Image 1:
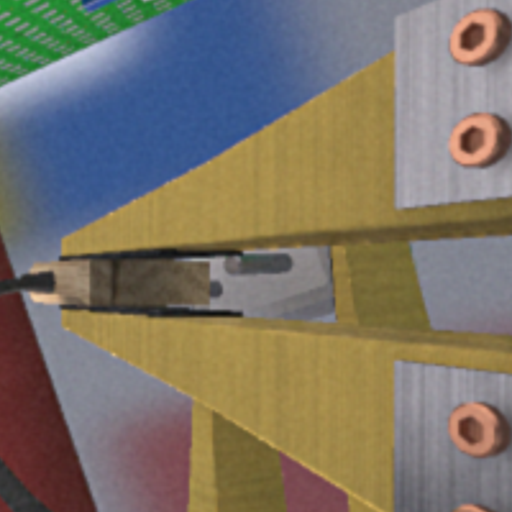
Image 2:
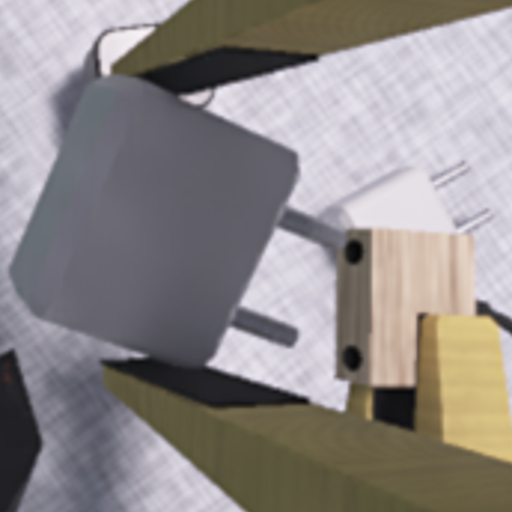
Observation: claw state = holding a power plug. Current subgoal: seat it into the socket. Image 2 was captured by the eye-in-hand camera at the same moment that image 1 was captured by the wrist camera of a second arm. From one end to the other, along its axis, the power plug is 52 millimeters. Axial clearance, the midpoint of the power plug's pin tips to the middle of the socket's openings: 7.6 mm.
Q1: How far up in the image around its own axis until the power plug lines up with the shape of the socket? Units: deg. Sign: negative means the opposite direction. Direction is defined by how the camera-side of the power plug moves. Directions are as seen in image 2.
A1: 18
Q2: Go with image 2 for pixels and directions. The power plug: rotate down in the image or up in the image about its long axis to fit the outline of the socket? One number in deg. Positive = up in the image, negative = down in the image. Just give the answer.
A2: 18
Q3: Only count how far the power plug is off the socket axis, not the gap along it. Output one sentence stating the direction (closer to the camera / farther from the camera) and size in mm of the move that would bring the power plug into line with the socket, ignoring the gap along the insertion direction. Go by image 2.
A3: Move it 0.8 mm closer to the camera.
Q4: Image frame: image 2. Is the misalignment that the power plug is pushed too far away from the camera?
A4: Yes
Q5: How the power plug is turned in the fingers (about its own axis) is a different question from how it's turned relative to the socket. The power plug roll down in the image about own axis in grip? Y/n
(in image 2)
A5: yes
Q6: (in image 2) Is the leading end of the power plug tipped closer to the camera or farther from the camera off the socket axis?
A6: closer
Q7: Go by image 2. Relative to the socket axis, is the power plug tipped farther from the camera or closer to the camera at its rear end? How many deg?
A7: 3° farther
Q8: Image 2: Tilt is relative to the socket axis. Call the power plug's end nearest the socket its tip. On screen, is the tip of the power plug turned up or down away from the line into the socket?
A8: down
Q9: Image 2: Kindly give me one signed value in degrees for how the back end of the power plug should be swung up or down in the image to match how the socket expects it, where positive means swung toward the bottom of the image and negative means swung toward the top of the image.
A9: +16°
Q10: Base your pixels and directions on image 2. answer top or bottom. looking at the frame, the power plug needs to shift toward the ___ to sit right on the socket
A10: bottom
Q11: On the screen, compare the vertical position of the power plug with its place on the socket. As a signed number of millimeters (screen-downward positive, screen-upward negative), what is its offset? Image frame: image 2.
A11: -2.4 mm
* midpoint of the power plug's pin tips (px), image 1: [196, 279]
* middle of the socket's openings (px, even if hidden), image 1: [170, 283]
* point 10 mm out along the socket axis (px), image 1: [212, 283]
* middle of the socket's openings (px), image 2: [352, 304]
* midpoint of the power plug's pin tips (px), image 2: [316, 289]
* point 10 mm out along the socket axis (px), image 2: [308, 303]
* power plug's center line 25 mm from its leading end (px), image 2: [199, 243]
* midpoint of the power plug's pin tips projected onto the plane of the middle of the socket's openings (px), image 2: [349, 291]
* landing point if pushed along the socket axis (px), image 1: [164, 279]
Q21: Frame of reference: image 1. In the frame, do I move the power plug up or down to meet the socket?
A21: down
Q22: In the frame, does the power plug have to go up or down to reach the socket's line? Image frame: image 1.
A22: It has to go down in the frame.
